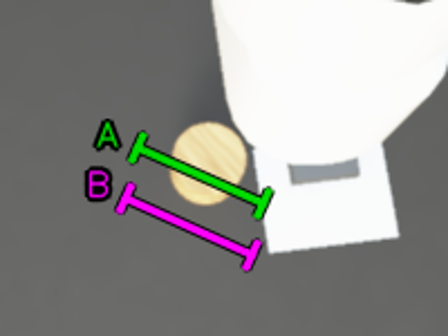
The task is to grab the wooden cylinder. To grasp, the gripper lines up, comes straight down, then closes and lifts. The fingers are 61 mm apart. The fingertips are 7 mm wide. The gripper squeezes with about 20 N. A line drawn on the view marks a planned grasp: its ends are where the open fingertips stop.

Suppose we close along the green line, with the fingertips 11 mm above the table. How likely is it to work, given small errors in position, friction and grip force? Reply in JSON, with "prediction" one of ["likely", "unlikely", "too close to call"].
{"prediction": "likely"}
